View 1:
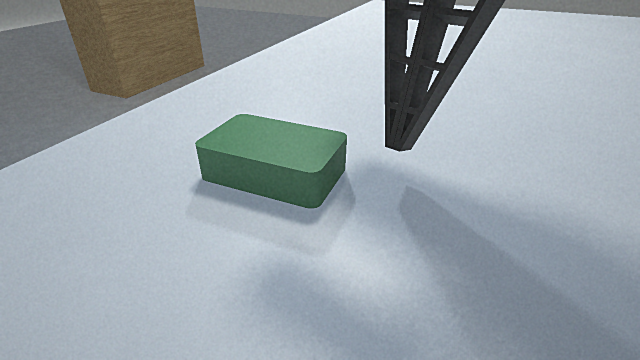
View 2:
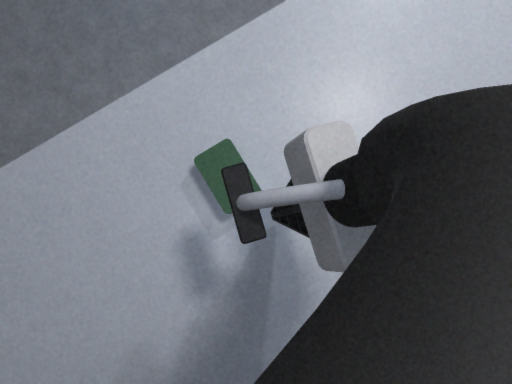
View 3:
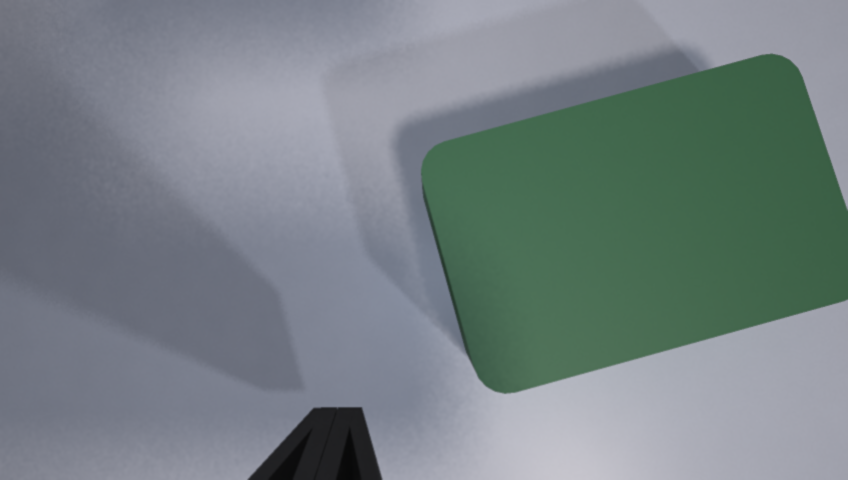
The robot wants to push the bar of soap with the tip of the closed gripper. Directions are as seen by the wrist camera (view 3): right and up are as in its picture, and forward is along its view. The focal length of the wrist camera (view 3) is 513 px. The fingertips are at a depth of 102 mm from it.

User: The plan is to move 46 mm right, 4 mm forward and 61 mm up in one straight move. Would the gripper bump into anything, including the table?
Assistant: Yes.

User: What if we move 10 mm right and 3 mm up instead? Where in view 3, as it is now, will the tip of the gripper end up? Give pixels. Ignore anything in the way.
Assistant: [390, 432]

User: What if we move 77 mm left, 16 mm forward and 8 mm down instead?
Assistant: [16, 454]

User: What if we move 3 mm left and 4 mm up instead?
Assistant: [325, 426]

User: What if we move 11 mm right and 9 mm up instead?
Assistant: [396, 402]

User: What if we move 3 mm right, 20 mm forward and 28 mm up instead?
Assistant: [366, 295]

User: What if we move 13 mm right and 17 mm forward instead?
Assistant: [407, 417]
